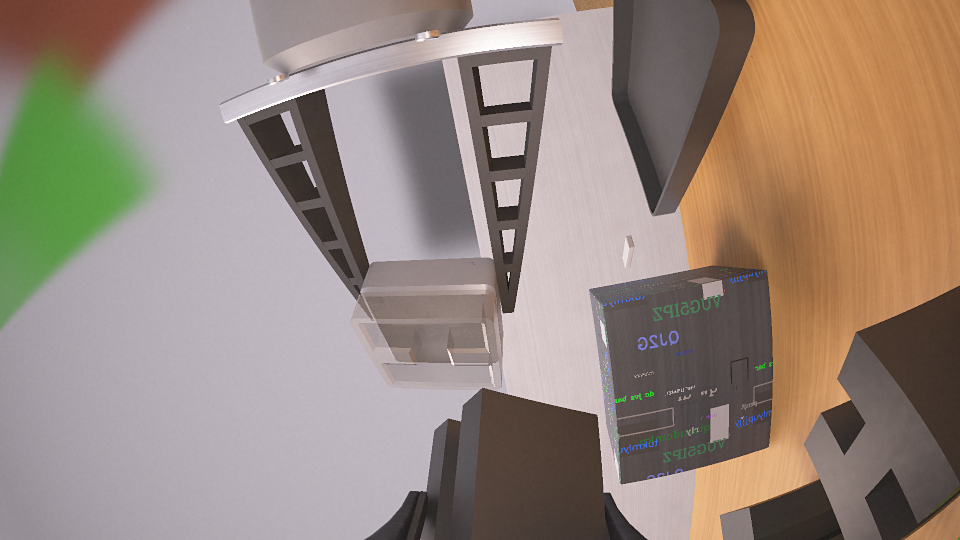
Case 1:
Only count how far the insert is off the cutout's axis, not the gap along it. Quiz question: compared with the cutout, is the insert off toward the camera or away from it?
Toward it

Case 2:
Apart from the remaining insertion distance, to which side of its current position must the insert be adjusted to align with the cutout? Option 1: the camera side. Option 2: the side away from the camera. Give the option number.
2

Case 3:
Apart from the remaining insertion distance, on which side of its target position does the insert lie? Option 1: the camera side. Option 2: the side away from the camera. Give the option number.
1

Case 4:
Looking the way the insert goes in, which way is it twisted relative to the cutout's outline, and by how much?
Clockwise, 31°

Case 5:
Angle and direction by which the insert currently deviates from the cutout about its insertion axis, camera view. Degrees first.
31° clockwise

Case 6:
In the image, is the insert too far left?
No

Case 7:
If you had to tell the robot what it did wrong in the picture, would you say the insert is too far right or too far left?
I'd say it's too far right.

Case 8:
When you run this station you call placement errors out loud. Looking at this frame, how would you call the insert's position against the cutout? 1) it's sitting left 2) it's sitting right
2

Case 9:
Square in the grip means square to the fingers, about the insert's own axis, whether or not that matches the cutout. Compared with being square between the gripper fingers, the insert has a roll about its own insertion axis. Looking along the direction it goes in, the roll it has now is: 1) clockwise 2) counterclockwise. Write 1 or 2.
1

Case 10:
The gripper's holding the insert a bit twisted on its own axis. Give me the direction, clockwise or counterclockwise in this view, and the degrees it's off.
Clockwise, 29°

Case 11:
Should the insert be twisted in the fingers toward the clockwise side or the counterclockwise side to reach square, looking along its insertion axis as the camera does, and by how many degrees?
the counterclockwise side, 29 degrees
